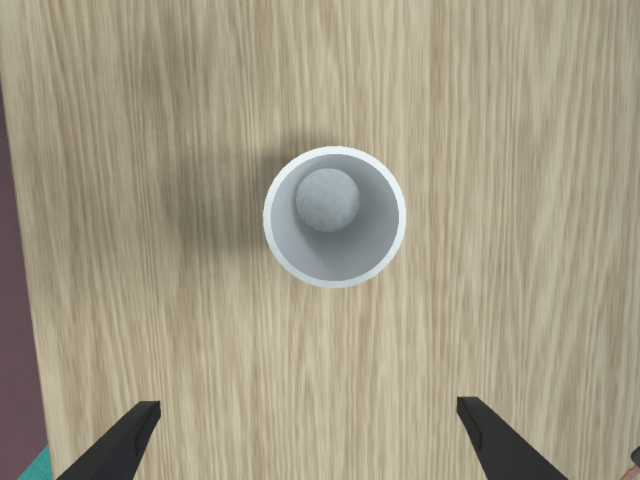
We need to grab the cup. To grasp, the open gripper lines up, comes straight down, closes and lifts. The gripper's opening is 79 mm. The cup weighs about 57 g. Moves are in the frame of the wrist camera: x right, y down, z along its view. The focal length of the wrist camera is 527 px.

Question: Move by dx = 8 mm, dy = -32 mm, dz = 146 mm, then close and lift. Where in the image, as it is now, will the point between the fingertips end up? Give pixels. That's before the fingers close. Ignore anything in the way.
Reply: (328, 263)

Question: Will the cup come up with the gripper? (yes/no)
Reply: no

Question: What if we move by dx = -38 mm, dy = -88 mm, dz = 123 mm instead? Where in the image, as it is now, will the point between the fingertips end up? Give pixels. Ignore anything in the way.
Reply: (239, 152)

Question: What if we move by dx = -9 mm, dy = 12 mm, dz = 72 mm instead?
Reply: (289, 380)

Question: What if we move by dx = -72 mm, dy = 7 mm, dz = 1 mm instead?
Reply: (40, 430)

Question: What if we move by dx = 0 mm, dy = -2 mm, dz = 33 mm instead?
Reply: (311, 369)

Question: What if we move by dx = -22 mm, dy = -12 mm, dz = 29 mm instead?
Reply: (243, 341)

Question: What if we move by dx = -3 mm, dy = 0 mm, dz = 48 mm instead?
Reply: (302, 364)

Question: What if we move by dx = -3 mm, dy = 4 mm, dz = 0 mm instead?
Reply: (297, 420)

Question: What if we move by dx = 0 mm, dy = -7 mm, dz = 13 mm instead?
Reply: (310, 368)
